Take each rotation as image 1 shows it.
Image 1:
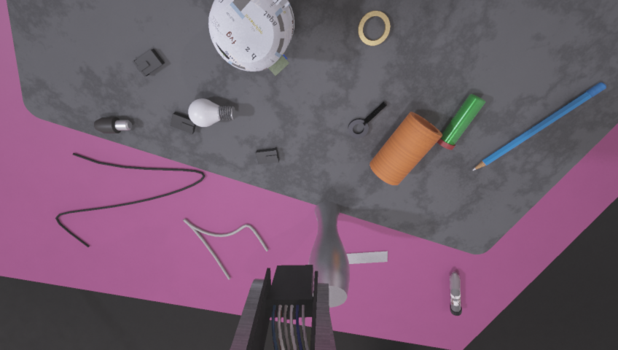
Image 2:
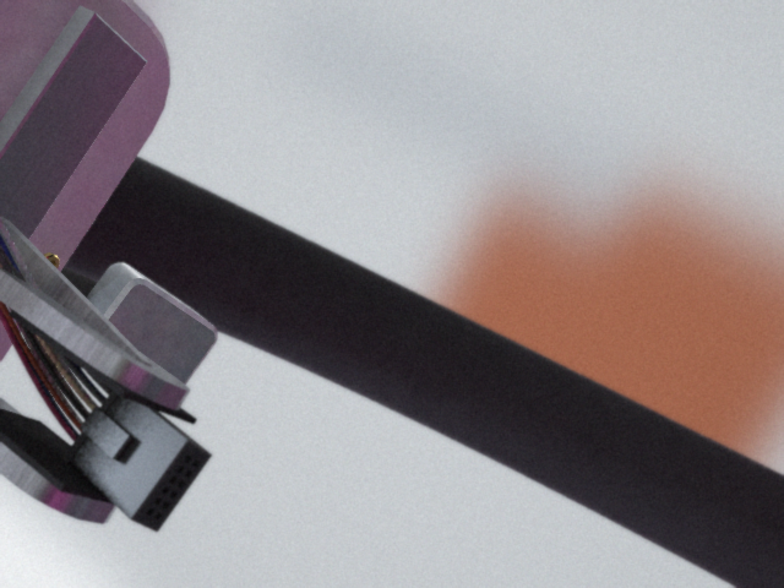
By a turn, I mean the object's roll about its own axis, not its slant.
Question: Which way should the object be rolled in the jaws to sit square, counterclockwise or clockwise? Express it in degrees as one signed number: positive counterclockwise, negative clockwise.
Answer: -5
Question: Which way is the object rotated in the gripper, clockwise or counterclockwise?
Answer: counterclockwise
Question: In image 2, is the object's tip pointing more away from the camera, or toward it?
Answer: toward
